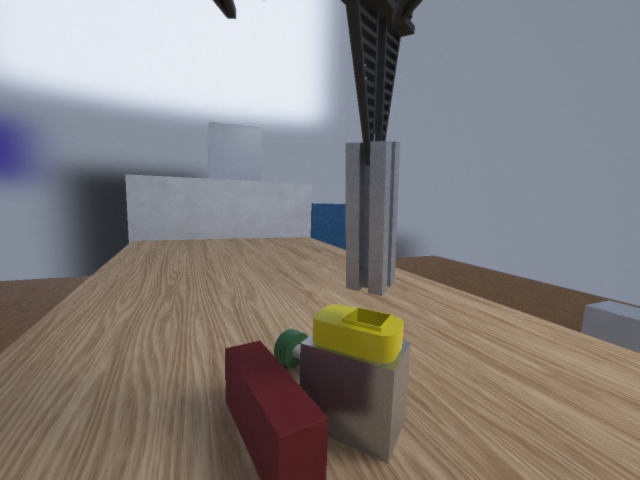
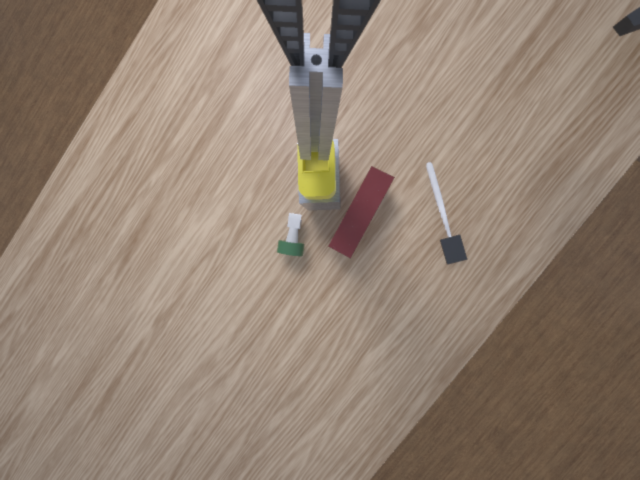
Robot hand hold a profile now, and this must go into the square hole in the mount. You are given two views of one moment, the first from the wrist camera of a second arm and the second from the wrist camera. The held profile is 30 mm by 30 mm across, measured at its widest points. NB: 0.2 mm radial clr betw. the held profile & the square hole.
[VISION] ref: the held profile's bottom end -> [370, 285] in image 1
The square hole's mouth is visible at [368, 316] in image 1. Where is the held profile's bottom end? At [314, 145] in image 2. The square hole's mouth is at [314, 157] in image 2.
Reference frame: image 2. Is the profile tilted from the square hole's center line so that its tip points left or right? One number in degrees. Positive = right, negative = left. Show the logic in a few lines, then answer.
Tip at [314, 145]
50 mm back along its center line: [315, 119]
If it were straight, that would be at [306, 121]
The difference has a component of 8.4 px right
At about 1.21 px/mm, that's 8.4 / 1.21 = 6.9 mm
Its tail end leans asin(6.9 / 50) = 8° that way, so its tip points left
Answer: -8

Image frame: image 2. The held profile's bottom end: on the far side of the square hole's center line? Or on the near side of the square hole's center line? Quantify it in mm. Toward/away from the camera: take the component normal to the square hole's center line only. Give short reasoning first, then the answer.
Image 2: tip at [314, 145], square hole at [314, 157]
Image 1: tip at [370, 285], square hole at [368, 316]
Let g be the gap along the axis, d the offset away from image 2's camera, and s the offset to the right in image 2
s ≈ 4.1 mm
In image 2 it looks 11.1 mm out along the axis: 0.36 g + 0.93 d - 0.02 s = 11.1
In image 1 it looks 24.9 mm out along the axis: 0.93 g - 0.01 d - 0.36 s = 24.9
Solving: g = 28.4 mm, d = 1.0 mm
Answer: Far side, 1.0 mm
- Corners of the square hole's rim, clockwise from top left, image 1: [344, 318], [357, 307], [390, 314], [379, 326]
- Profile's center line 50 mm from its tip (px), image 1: [371, 225]
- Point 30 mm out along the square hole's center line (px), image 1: [369, 281]
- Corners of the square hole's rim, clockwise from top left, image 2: [302, 145], [327, 144], [328, 169], [302, 171]
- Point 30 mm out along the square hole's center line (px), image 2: [311, 147]
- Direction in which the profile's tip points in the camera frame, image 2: [-0.03, 0.01, 1.00]
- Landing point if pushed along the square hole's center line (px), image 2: [317, 155]
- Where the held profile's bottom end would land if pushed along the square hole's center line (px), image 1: [368, 318]
